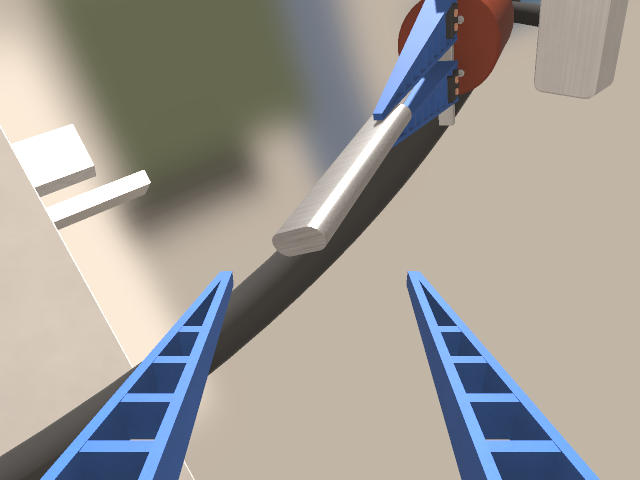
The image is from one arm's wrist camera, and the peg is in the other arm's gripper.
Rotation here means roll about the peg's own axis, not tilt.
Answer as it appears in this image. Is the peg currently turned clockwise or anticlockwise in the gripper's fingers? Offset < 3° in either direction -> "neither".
Anticlockwise

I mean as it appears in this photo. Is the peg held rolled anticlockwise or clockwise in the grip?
Anticlockwise
